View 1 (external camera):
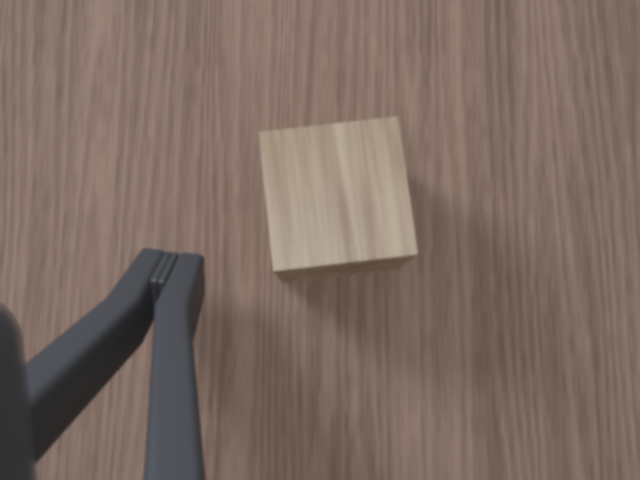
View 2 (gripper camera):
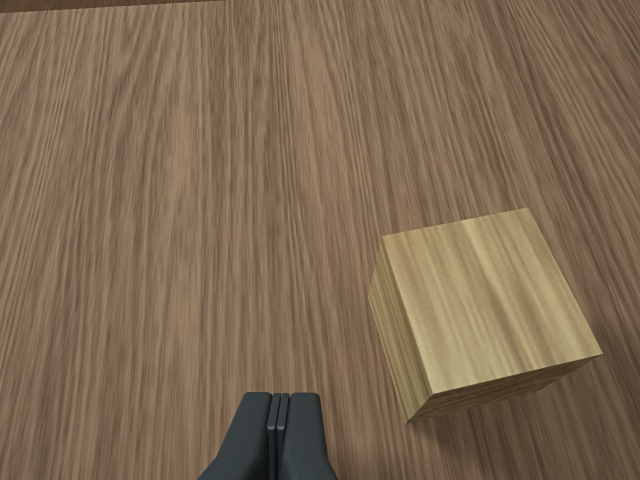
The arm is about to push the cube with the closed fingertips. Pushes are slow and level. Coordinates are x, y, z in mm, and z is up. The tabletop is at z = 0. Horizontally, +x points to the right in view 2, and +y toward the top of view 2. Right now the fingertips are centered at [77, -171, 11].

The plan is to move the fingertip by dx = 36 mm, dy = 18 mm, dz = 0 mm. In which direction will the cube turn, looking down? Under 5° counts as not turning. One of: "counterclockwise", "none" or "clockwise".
none

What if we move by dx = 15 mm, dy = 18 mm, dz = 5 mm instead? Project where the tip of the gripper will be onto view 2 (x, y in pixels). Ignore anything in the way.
[339, 346]

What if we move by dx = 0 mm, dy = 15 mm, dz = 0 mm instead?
[283, 365]
